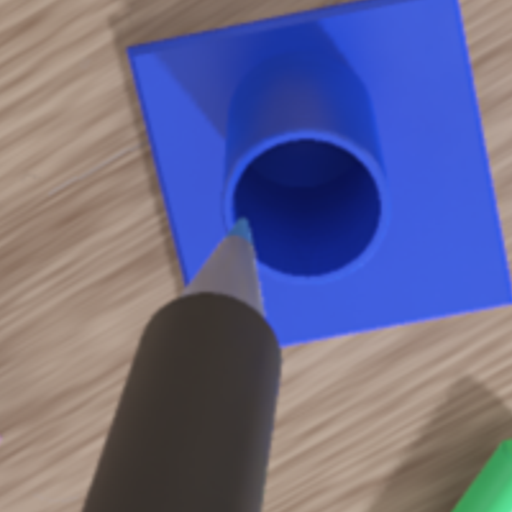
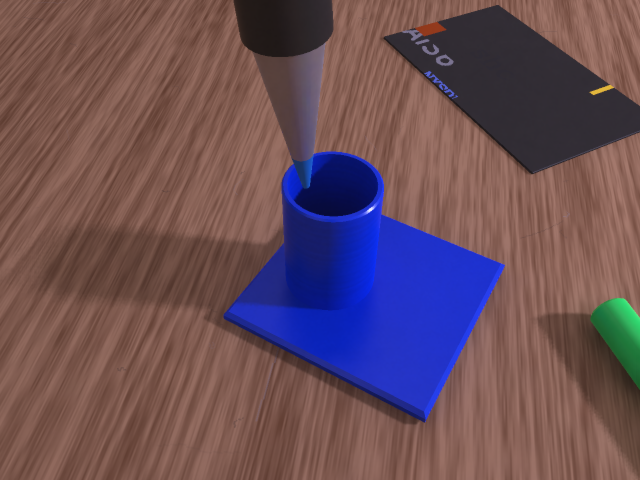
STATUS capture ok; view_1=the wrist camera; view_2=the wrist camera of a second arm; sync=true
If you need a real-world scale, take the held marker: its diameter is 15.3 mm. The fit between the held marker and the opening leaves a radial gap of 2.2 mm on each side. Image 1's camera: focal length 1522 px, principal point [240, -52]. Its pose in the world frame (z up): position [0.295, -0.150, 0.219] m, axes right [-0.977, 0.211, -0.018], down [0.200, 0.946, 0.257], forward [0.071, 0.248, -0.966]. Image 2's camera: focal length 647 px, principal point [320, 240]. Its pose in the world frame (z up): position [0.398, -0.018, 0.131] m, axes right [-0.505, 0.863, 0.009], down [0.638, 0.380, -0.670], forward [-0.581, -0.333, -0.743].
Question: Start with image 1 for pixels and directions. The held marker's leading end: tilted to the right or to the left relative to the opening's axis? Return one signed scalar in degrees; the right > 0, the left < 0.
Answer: 4.5
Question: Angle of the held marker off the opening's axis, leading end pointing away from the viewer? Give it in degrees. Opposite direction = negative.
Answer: 2.2
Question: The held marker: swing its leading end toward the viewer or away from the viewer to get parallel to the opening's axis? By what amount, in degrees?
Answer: toward, 2.2 degrees
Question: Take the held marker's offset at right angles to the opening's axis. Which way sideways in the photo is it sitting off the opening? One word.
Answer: left
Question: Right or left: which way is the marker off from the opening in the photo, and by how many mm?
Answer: Left, 8.3 mm
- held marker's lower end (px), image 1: [242, 224]
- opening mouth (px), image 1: [306, 208]
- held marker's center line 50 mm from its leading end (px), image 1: [193, 429]
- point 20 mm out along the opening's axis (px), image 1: [310, 279]
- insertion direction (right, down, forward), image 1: [0.02, -0.26, 0.97]
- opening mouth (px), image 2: [332, 183]
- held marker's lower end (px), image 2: [306, 185]
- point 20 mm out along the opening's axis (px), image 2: [335, 108]
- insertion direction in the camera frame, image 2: [-0.01, 0.67, 0.74]
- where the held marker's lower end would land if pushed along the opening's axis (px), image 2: [306, 203]
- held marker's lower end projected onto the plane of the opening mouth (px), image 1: [242, 207]
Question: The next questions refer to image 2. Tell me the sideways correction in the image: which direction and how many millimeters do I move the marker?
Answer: Right, 5.6 mm
